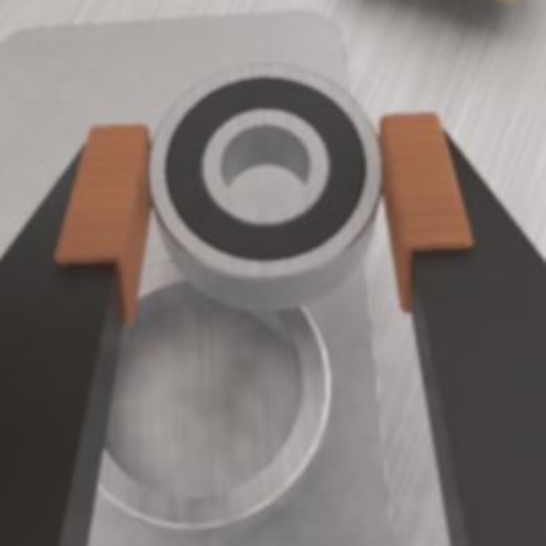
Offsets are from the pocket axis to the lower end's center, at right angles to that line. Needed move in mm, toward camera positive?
12.8 mm

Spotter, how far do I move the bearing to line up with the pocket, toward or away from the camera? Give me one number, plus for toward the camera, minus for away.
+12.8 mm

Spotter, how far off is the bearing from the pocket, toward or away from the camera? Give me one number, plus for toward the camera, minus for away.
-12.8 mm

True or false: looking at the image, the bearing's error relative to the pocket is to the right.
True

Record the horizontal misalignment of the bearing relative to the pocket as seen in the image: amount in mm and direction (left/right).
11.5 mm right
